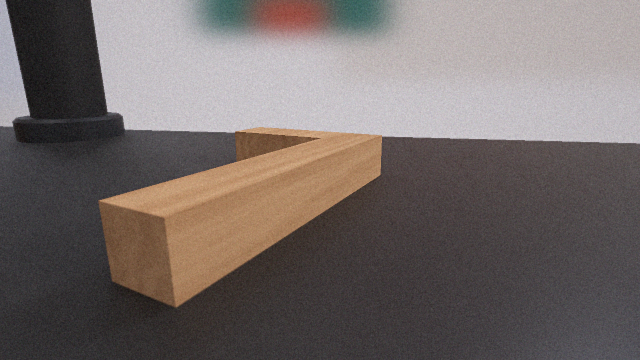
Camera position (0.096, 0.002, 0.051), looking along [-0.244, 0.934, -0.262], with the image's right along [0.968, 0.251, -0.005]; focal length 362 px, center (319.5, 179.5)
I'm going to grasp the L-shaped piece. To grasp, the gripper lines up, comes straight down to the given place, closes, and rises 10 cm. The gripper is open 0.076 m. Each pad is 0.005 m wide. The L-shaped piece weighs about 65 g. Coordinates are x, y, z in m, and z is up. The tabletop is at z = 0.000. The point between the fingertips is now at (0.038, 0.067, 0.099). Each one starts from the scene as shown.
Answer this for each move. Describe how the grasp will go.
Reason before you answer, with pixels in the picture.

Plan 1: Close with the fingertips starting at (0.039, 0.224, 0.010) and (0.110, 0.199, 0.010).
Open fingertips: (320, 146) and (440, 160)
Their height above the table: 0.010 m
Way in: clear.
Between the pads: nothing. They close 0.007 m to the side of it.
Answer: The fingers miss it, and close on air.

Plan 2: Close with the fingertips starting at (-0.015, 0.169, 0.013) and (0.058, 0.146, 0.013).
Open fingertips: (197, 156) and (318, 174)
Their height above the table: 0.013 m
Way in: a finger hits the L-shaped piece at (323, 151).
Answer: A finger hits the L-shaped piece on the way in.

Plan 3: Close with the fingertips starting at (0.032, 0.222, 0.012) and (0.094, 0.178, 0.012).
Open fingertips: (310, 144) and (407, 164)
Their height above the table: 0.012 m
Way in: clear.
The fingers overlap it by 0.011 m from their tips.
They meet a corner or a slope.
That's too steep for friction to hold.
Answer: It slips out as the fingers close.
